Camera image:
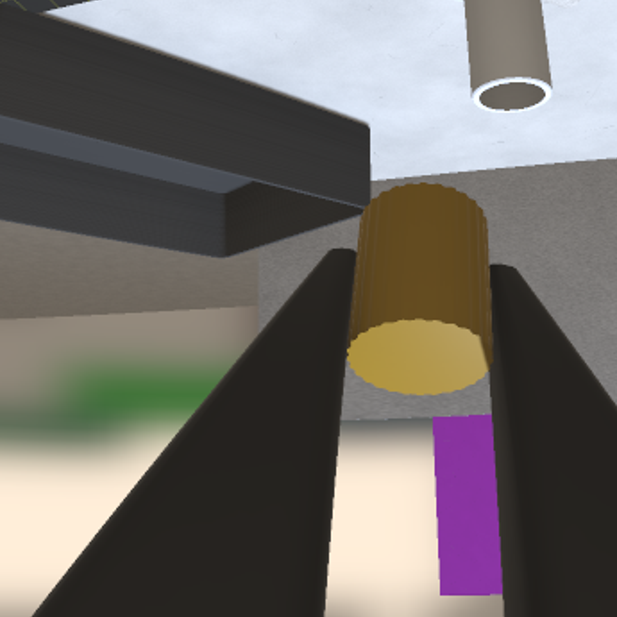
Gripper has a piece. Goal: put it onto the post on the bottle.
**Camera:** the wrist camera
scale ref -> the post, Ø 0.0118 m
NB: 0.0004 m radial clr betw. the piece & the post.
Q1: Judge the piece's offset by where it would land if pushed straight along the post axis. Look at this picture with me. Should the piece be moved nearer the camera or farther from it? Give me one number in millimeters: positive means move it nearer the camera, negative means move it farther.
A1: -2.3 mm
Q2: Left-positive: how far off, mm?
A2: 13.5 mm
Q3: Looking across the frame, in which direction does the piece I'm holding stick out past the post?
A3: To the left.
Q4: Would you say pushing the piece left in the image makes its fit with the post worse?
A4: Yes
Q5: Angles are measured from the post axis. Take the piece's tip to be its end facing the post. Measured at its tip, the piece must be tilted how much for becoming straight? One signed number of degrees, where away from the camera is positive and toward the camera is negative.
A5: -26.7°
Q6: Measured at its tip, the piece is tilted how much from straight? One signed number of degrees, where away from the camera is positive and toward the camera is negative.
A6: +26.7°
